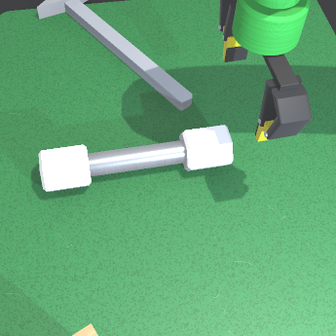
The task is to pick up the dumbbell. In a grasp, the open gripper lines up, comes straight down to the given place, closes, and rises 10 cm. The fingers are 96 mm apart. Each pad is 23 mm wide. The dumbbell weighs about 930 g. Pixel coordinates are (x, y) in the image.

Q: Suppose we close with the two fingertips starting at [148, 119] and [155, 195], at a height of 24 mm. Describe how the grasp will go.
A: It slips out of the fingers as they lift.
